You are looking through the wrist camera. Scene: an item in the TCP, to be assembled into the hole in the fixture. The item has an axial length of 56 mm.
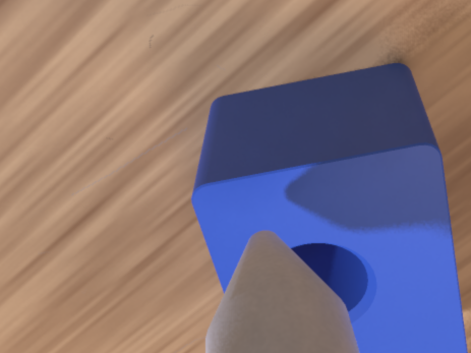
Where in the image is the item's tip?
(263, 242)

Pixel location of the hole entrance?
(315, 290)

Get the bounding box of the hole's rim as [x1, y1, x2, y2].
[261, 249, 368, 328]

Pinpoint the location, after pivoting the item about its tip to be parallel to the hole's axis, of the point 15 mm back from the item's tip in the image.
(259, 318)

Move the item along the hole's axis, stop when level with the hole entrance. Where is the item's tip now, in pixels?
(265, 196)

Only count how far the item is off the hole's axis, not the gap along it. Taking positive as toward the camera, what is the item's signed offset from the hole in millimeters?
+22 mm

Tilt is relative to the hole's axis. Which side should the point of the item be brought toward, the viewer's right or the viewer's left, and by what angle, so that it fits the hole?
The viewer's right, 9°

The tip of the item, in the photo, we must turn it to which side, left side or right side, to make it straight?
right

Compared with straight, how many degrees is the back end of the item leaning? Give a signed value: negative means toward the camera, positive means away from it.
+2°

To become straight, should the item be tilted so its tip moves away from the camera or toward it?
It should be tilted so its tip moves away from the camera.

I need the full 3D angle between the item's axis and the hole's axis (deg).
9°
